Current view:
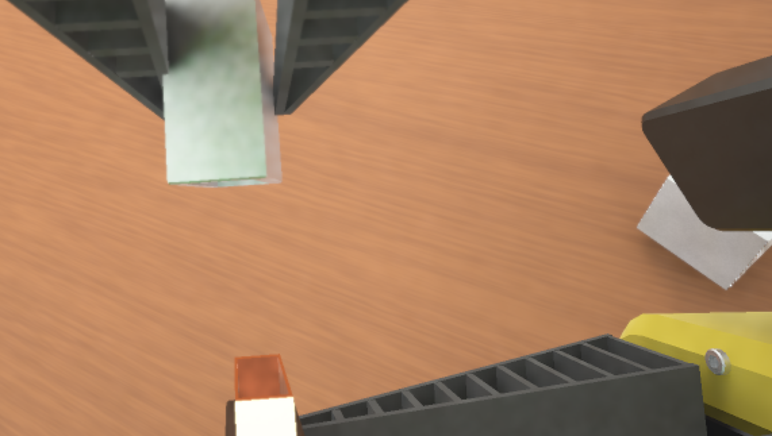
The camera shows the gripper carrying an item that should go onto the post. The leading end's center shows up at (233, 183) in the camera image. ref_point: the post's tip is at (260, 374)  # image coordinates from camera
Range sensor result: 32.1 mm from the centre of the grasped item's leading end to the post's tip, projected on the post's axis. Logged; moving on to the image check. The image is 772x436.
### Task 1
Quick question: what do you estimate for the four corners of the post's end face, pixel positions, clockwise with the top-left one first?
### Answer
(234, 357), (279, 353), (293, 397), (235, 401)

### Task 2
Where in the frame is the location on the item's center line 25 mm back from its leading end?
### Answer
(224, 42)

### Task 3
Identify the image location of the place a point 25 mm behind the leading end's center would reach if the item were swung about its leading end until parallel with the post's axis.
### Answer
(224, 42)

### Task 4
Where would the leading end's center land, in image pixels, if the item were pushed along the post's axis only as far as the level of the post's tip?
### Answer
(244, 379)

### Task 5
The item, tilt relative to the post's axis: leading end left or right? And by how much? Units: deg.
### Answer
0°

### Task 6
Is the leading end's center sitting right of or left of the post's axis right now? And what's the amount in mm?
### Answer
Left, 2.6 mm

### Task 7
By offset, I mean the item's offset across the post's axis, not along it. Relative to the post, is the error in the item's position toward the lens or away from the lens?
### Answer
Toward the lens

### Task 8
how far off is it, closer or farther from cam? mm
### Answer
closer, 1.9 mm

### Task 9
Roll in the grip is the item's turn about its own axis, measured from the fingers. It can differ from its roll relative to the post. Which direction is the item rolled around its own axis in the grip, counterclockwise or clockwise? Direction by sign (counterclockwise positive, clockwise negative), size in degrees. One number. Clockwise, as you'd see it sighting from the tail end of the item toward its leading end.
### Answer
-9

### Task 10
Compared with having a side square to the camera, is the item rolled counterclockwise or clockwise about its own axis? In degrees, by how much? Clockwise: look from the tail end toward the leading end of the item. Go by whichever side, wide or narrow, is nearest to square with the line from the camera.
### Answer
Clockwise, 9°

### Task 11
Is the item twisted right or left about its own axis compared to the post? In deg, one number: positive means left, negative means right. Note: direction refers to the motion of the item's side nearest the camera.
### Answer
9
